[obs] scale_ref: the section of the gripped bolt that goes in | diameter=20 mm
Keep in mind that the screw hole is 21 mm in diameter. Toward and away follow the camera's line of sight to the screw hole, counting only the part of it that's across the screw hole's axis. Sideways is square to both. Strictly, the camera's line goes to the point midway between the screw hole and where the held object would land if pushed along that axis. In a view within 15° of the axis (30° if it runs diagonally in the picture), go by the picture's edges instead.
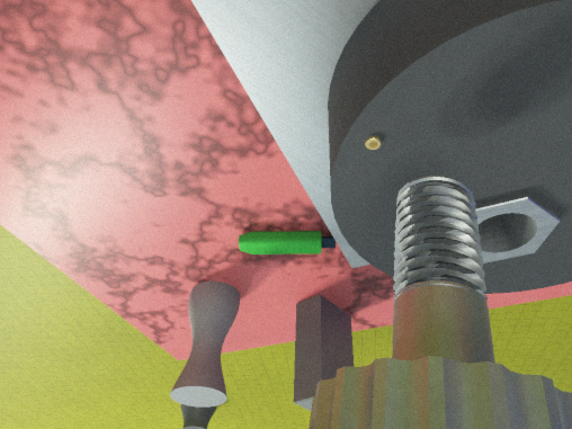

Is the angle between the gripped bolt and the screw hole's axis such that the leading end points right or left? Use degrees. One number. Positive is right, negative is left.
+8
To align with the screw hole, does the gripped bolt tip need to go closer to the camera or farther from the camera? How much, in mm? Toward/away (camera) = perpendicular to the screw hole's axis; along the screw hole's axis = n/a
Farther, 41.2 mm
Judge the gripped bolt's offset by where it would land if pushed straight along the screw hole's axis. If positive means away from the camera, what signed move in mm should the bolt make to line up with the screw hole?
+41.2 mm
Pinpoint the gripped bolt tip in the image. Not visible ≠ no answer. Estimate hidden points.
(434, 199)
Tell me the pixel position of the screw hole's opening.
(503, 233)
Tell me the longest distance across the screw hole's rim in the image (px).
68 px
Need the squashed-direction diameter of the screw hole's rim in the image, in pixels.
37 px
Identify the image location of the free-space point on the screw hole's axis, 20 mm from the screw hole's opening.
(523, 288)
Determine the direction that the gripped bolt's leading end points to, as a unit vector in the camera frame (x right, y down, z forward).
[0.15, -0.69, 0.71]
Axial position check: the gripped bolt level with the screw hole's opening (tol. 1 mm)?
No
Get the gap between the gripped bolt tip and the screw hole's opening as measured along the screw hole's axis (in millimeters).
13.3 mm
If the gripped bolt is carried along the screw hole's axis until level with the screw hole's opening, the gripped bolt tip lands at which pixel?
(425, 163)
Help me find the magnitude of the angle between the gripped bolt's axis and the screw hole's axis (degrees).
8 degrees
